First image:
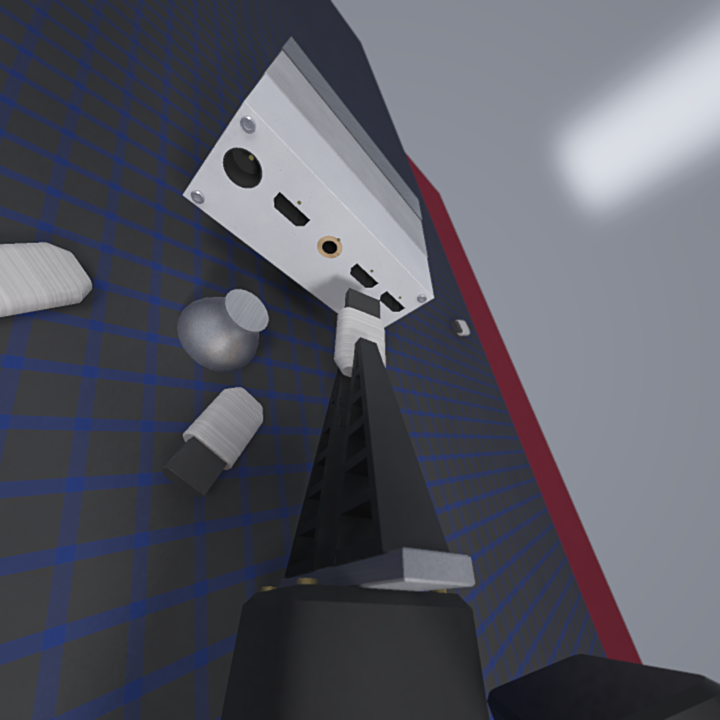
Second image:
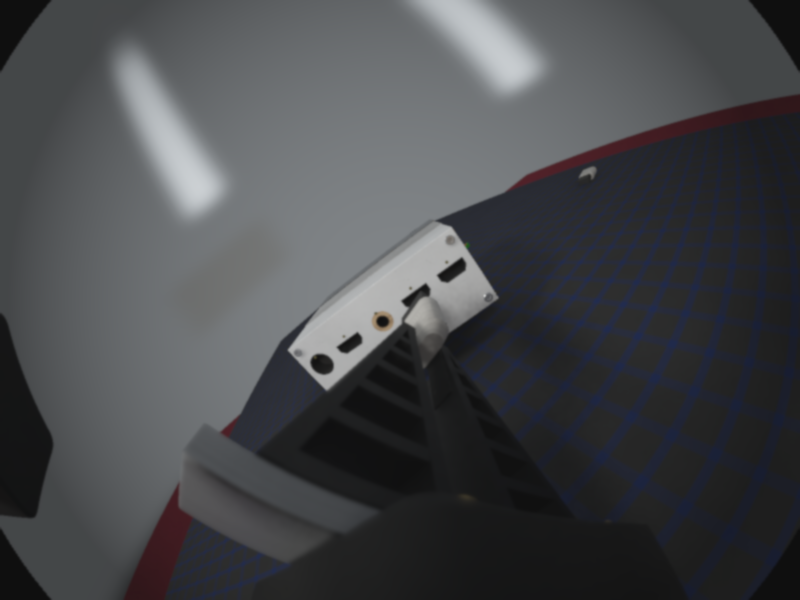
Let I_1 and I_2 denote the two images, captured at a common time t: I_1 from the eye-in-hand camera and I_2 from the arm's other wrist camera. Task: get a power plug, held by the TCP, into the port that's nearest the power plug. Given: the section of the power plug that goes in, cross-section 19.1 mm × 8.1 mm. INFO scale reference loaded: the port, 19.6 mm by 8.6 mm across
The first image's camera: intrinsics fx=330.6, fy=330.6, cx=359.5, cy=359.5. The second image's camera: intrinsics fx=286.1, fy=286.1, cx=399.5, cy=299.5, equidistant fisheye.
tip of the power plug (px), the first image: (361, 298)
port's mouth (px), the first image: (362, 277)
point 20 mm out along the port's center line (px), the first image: (362, 299)
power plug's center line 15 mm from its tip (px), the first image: (361, 317)
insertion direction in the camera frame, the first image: [0.02, -0.79, 0.62]
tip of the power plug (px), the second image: (416, 308)
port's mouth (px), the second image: (417, 296)
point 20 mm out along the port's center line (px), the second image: (419, 307)
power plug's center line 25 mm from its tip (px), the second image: (420, 325)
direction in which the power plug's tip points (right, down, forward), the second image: [-0.01, -0.30, 0.95]
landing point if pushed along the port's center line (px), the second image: (414, 297)
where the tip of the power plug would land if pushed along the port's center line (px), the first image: (362, 275)

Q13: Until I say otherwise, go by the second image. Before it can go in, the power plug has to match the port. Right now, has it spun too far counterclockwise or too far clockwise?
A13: counterclockwise

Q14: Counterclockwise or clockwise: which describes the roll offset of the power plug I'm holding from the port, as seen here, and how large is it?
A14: Counterclockwise, 20°.

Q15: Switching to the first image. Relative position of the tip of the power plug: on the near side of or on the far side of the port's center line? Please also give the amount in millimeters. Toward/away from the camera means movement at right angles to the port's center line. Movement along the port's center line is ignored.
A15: 1.4 mm to the near side

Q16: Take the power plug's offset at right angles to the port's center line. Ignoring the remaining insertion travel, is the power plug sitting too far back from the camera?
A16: No.
